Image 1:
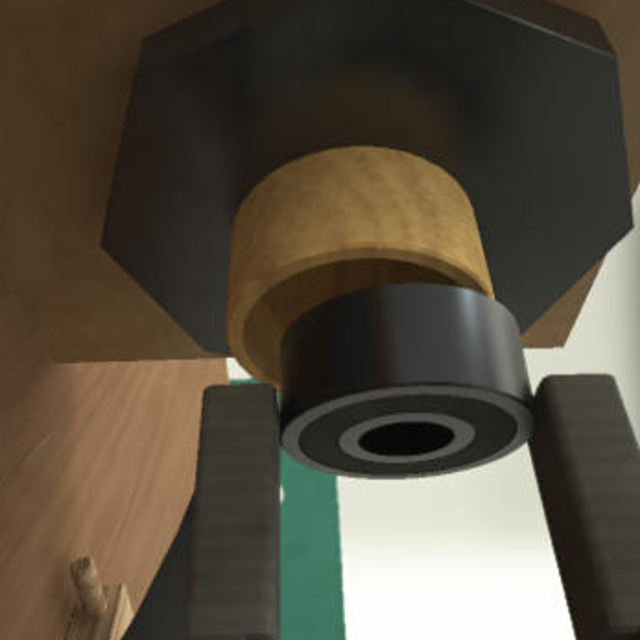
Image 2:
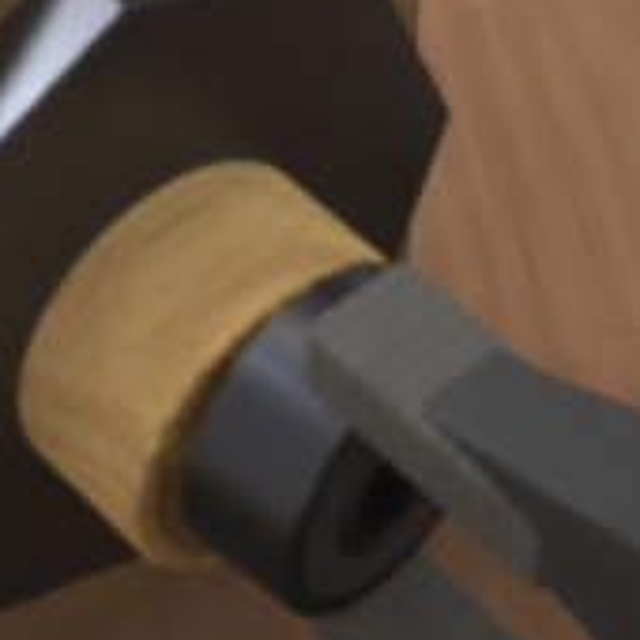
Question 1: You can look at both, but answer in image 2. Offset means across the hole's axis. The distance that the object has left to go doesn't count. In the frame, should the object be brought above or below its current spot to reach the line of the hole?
Below
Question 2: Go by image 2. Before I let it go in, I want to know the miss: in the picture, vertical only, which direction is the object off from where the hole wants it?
Up
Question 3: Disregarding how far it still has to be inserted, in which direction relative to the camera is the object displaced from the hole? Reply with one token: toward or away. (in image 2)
toward
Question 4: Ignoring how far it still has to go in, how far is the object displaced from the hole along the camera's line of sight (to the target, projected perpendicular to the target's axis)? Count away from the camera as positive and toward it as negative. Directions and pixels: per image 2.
-4 mm
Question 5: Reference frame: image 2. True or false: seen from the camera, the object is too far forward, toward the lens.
True
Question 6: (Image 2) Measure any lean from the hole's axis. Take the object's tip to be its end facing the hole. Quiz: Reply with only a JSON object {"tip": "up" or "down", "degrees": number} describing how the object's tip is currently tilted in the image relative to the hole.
{"tip": "down", "degrees": 6}
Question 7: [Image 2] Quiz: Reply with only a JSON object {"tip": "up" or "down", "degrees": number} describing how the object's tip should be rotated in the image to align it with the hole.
{"tip": "up", "degrees": 6}
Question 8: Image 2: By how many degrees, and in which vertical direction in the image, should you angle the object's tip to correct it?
6° up
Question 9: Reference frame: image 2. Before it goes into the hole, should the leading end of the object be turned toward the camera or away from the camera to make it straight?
away
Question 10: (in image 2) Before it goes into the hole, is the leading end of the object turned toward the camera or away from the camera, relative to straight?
toward
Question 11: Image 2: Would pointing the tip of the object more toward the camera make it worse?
Yes
